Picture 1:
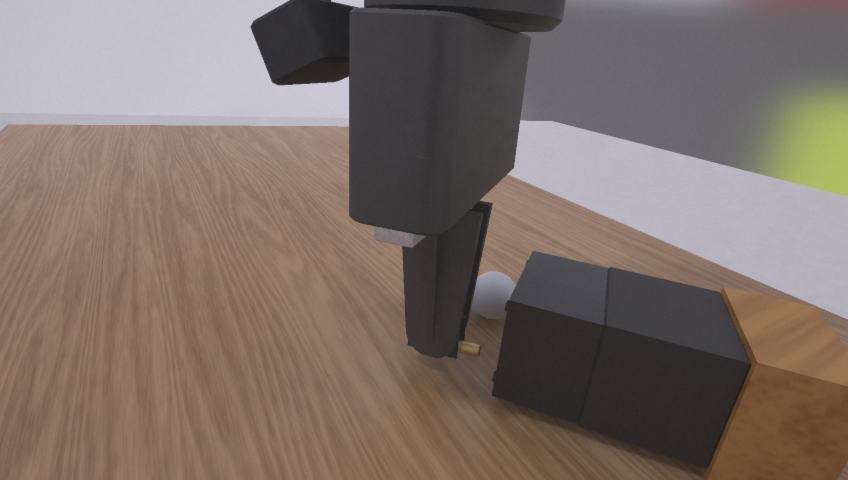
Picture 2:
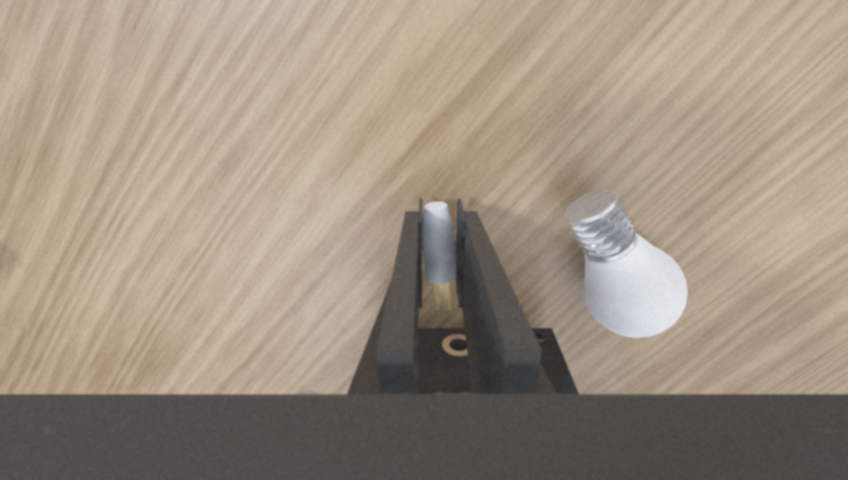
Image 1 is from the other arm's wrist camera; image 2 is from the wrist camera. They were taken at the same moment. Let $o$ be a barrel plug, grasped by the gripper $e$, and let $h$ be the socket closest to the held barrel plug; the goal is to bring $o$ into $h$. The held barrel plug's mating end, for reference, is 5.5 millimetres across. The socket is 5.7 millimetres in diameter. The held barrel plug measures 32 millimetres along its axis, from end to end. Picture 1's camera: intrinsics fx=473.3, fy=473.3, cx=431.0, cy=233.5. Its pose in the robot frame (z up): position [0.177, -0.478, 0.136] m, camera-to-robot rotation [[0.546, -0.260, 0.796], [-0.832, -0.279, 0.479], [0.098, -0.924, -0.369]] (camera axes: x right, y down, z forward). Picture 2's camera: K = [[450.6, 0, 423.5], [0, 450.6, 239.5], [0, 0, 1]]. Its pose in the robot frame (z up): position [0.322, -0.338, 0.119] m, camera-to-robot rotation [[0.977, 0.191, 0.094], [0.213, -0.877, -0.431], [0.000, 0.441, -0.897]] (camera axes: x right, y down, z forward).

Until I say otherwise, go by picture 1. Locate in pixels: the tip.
(480, 351)
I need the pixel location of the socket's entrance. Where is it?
(507, 348)
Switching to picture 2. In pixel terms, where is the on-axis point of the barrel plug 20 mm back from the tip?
(439, 246)
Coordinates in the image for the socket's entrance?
(458, 344)
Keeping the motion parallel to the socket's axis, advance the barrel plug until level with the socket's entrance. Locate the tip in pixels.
(443, 338)
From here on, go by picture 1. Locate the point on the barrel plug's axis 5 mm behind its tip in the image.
(469, 348)
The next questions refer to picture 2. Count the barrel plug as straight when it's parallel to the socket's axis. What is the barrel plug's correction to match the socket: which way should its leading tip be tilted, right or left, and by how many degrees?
Left, 5.2 degrees
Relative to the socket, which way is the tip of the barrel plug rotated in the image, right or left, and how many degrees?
Right, 5.2 degrees
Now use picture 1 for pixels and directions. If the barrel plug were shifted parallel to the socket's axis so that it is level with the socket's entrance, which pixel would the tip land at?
(504, 358)
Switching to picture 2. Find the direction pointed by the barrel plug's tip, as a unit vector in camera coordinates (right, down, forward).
[0.09, 0.89, 0.44]
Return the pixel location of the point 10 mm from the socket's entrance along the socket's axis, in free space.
(460, 316)
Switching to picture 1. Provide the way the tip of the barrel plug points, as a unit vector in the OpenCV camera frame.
[0.96, 0.19, -0.22]
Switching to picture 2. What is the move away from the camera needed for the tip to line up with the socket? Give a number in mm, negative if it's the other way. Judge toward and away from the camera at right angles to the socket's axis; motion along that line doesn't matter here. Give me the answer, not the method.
-2.6
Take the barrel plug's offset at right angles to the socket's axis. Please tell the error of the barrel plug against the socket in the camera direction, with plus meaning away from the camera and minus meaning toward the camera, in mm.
+2.6 mm
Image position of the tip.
(444, 308)
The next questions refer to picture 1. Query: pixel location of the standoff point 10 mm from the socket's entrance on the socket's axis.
(485, 341)
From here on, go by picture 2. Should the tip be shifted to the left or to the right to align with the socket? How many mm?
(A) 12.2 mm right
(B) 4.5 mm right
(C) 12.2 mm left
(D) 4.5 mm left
B
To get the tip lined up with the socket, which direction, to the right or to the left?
right
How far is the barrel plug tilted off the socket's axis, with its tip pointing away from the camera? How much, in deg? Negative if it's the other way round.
0.6
